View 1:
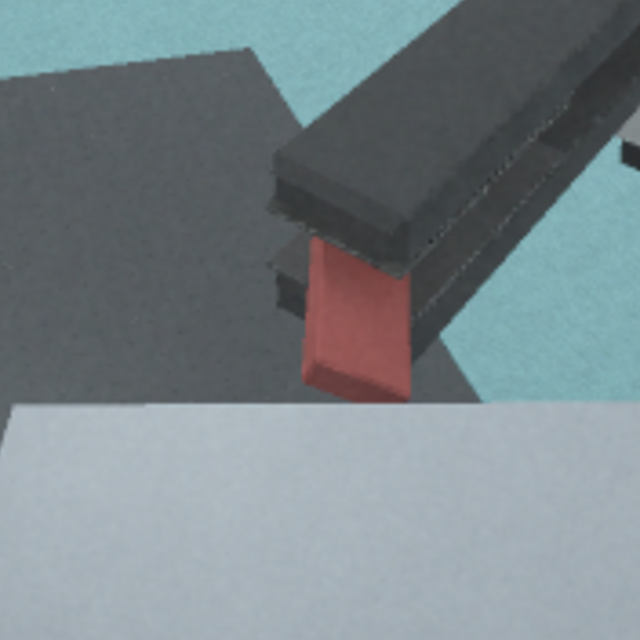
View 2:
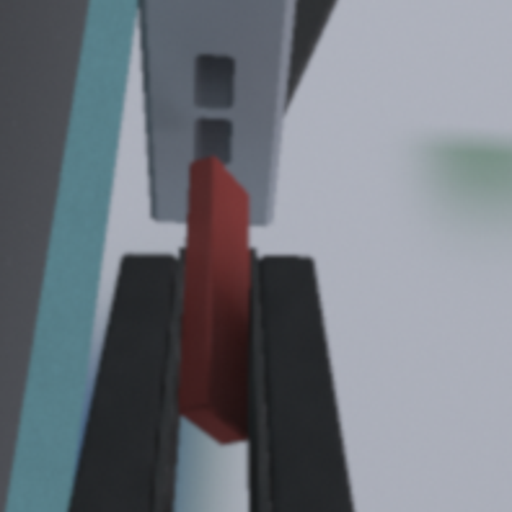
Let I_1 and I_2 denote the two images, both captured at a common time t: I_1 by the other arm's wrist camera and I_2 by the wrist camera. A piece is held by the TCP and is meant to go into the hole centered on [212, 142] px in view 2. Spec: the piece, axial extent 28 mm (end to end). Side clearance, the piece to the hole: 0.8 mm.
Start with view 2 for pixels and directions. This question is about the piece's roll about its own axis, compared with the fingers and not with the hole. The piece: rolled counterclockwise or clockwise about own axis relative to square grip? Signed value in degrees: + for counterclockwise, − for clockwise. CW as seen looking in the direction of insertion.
27.0
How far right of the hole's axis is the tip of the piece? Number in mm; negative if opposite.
1.3
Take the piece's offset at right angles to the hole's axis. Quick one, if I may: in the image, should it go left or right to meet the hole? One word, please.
left
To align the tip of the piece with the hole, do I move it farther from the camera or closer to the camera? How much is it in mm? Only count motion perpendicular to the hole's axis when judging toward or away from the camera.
5.9 mm farther
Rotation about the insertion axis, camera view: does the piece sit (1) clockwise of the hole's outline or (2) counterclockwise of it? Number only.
2
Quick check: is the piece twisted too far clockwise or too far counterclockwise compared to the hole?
counterclockwise
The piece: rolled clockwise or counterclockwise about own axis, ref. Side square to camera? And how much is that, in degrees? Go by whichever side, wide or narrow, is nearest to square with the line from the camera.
26.9° counterclockwise
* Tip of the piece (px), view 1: (356, 390)
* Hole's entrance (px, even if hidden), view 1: (293, 471)
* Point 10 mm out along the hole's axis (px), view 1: (298, 387)
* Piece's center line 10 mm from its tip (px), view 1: (358, 315)
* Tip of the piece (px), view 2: (220, 177)
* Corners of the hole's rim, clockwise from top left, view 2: (193, 117), (232, 118), (230, 166), (193, 164)
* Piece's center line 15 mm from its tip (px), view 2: (217, 299)
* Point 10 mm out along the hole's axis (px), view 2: (208, 212)
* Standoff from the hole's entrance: 8.2 mm
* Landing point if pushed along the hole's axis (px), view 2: (223, 119)
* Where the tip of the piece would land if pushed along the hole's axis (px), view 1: (356, 459)
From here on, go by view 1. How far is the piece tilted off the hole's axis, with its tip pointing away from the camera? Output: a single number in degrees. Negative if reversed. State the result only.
1.6
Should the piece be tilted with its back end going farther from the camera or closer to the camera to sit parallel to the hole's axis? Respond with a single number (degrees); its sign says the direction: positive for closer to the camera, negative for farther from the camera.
-1.6
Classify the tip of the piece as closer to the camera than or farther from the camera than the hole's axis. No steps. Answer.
Closer
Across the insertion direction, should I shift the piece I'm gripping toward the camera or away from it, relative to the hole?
I should shift it away from the camera.
